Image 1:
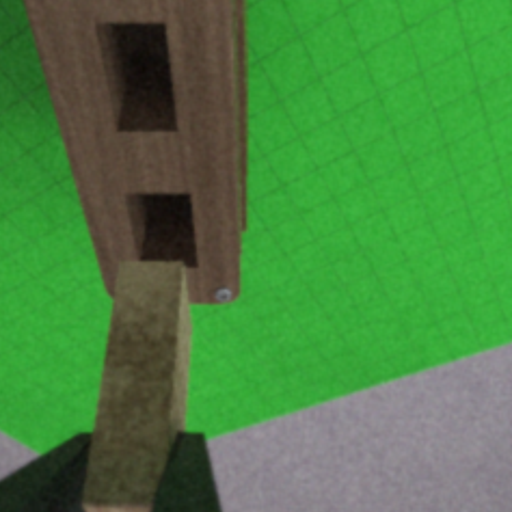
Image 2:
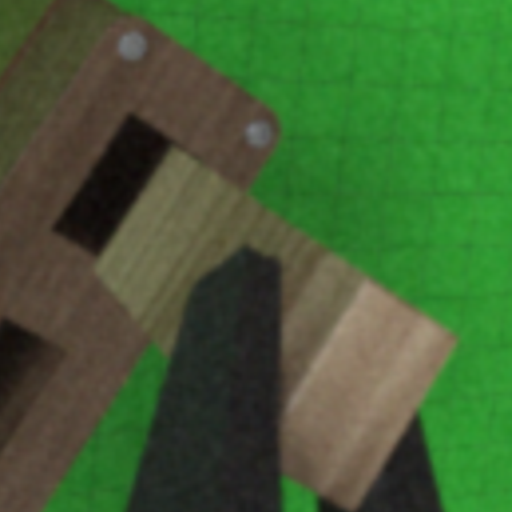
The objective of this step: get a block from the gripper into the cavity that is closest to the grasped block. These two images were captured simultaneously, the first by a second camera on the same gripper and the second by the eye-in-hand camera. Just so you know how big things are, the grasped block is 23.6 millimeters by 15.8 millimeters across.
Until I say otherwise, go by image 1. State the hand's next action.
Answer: It's lined up and straight, so guide it straight in.
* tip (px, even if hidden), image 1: (158, 295)
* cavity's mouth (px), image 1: (163, 233)
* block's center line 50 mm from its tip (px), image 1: (140, 459)
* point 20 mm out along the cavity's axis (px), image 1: (157, 284)
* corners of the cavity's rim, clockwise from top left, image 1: (123, 193), (190, 193), (198, 267), (139, 267)
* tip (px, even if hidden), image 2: (169, 228)
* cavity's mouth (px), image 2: (128, 193)
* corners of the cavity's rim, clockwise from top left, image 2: (129, 110), (202, 159), (127, 274), (50, 229)
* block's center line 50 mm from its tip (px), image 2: (297, 341)
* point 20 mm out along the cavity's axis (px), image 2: (163, 223)
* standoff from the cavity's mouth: 23.7 mm
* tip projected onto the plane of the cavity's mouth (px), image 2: (127, 192)
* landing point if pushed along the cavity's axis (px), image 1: (164, 233)
